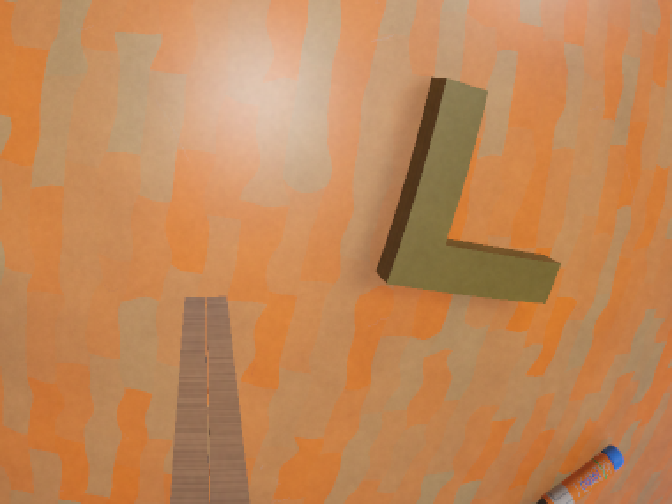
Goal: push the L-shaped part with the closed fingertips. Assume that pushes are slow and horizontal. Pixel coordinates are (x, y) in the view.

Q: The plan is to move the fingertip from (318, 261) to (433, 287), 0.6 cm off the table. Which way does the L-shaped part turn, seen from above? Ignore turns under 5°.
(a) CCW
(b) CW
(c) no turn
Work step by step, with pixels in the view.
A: In the view, it goes mostly right.
The center of mass is at (462, 226).
The push's line passes below the center of mass.
Pushing right, below the center of mass, turns it counterclockwise.
Answer: a
